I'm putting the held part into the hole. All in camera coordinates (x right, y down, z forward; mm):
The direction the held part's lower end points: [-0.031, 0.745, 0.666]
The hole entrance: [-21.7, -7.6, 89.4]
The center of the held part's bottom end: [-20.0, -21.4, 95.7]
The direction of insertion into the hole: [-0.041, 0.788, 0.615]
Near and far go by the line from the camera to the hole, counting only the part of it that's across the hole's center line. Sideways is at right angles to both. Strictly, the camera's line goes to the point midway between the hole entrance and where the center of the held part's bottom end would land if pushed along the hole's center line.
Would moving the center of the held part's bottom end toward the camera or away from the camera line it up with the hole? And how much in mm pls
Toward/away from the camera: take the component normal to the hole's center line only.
toward, 12.7 mm
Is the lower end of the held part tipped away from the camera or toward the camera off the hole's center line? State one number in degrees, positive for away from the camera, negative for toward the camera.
4
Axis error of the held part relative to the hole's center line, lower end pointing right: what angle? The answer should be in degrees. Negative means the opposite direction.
1
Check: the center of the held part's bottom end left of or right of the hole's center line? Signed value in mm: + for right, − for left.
4.4
